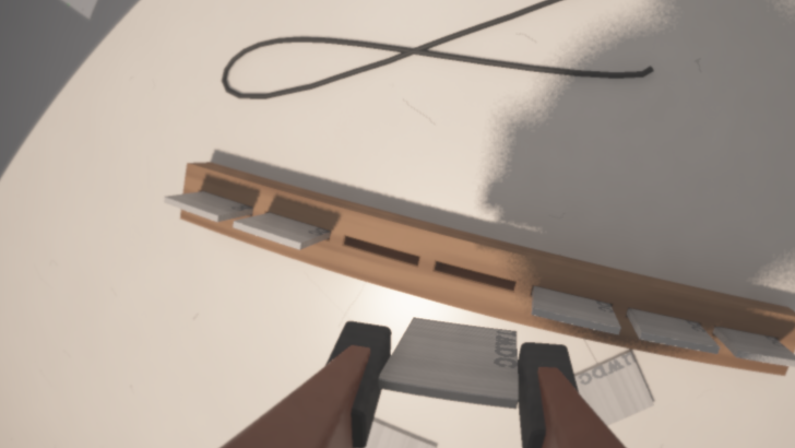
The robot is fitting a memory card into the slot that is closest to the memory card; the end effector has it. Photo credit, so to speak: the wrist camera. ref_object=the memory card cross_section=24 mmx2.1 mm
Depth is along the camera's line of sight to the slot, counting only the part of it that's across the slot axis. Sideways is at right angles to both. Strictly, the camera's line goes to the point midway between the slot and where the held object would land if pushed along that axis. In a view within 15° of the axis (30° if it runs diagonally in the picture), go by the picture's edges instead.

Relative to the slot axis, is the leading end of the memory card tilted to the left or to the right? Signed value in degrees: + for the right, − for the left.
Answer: -3
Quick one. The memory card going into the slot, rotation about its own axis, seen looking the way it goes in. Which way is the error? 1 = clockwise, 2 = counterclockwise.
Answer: 2
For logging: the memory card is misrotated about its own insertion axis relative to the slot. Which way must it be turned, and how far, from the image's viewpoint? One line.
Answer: clockwise 6 degrees
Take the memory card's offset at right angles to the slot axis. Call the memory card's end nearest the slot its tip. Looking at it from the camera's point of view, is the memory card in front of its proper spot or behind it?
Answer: behind
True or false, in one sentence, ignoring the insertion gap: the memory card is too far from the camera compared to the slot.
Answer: True, it is too far from the camera.
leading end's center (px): (464, 328)
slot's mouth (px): (474, 276)
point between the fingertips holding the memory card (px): (454, 352)
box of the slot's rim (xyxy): [433, 261, 516, 291]
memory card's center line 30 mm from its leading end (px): (448, 390)
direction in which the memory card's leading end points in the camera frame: [0.05, -0.09, 0.99]
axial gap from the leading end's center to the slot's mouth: 35.9 mm
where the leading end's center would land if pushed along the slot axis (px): (482, 286)
